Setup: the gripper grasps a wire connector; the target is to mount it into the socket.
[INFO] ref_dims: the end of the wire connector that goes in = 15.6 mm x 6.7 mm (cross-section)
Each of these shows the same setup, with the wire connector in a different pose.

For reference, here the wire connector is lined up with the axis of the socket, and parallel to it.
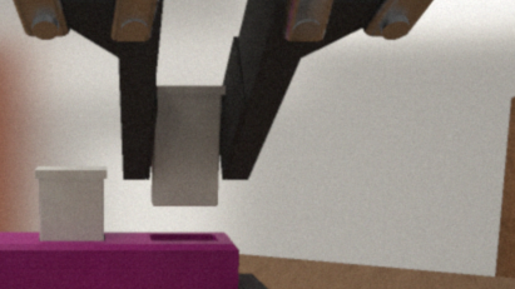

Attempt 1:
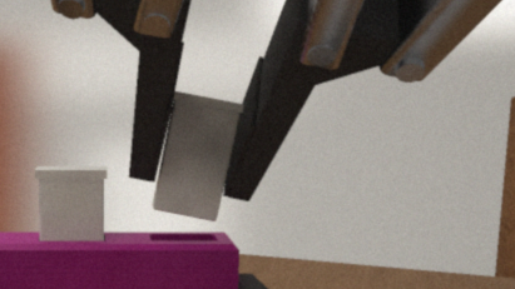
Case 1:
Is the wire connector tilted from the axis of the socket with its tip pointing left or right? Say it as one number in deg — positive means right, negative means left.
-11
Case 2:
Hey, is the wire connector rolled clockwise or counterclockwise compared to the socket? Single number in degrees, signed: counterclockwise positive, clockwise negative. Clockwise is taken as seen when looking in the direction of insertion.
-3

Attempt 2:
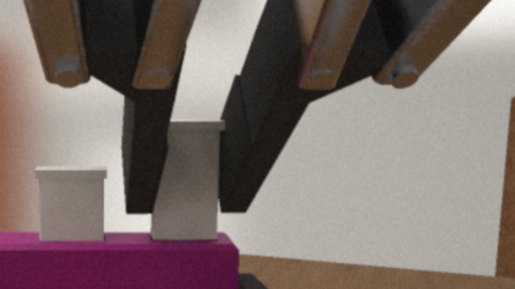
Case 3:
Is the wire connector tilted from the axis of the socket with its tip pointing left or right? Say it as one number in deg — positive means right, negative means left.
0
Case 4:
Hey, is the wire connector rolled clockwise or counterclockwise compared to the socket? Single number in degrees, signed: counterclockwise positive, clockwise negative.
0

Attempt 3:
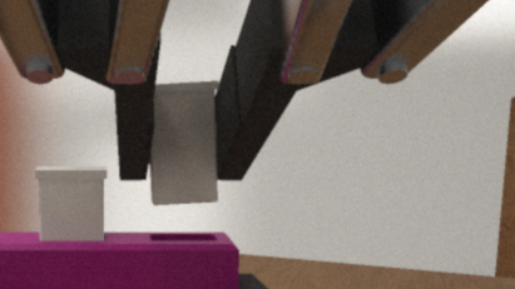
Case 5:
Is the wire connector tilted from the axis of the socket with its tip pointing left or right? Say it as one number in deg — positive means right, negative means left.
3
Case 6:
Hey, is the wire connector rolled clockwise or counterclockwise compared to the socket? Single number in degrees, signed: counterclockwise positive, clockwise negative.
0

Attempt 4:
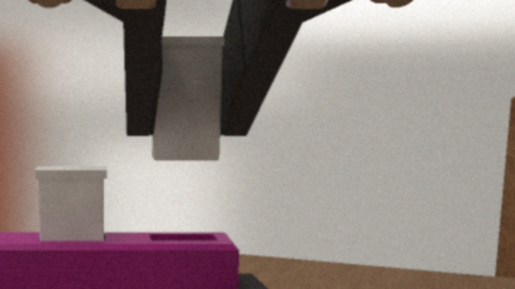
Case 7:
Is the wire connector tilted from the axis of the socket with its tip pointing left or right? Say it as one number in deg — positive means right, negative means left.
0
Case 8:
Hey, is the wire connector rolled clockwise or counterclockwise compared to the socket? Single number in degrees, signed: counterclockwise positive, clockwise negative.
0

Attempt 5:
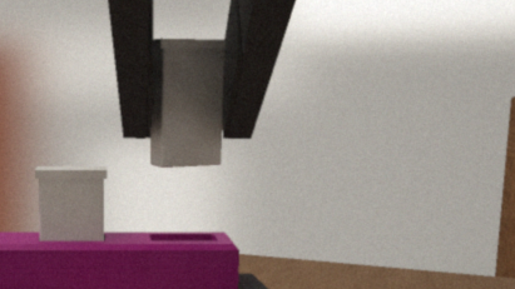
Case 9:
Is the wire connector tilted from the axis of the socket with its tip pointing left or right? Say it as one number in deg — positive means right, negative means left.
0
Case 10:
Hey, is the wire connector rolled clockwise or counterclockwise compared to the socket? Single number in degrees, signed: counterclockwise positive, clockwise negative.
21

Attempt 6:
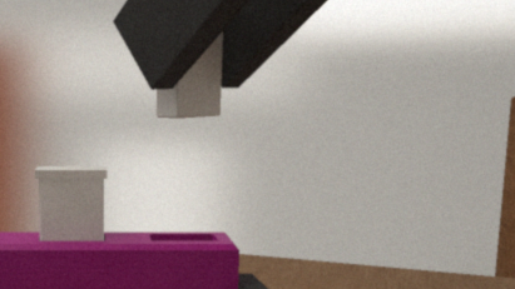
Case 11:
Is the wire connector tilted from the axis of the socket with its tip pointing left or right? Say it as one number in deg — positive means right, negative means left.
0
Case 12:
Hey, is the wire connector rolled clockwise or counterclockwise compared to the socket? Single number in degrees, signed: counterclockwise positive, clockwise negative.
42

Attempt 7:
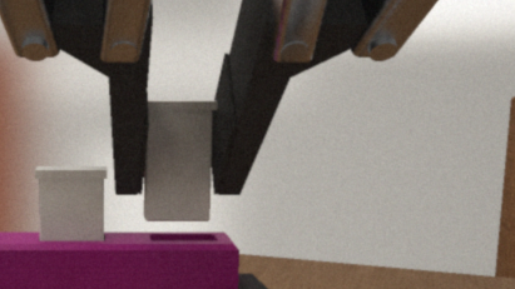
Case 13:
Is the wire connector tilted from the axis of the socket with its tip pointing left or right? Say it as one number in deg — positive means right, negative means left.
0
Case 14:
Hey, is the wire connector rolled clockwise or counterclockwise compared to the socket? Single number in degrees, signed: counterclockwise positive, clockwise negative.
0
